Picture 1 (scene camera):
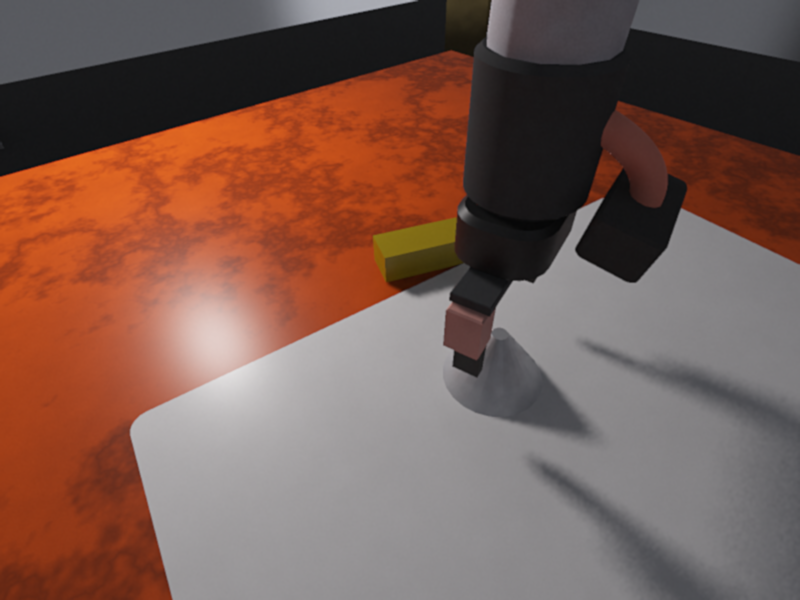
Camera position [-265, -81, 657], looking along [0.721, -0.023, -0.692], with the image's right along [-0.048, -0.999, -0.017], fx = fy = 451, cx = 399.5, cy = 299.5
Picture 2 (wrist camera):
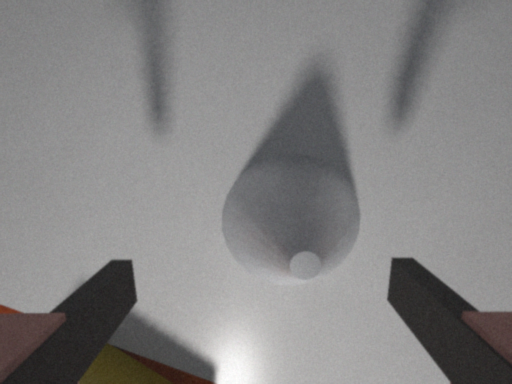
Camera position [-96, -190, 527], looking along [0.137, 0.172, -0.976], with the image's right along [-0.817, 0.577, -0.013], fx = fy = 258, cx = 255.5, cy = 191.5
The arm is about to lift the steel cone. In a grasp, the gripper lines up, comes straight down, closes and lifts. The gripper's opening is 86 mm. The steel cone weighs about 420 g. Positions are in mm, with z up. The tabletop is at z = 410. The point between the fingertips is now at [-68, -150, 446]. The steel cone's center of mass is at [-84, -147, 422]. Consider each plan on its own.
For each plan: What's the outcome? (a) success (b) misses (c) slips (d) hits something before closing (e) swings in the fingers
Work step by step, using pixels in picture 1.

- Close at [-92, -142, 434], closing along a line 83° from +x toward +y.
Open fingertips: [421, 358] and [560, 364]
Their height above the table: 24 mm
Way in: clear.
The fingers overlap it by 17 mm from their tips.
They meet a corner or a slope.
That's too steep for friction to hold.
Answer: c

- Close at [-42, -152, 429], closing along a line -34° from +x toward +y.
Open fingertips: [462, 350] and [512, 276]
Their height above the table: 19 mm
Way in: a finger hits the steel cone at [474, 347].
Answer: d
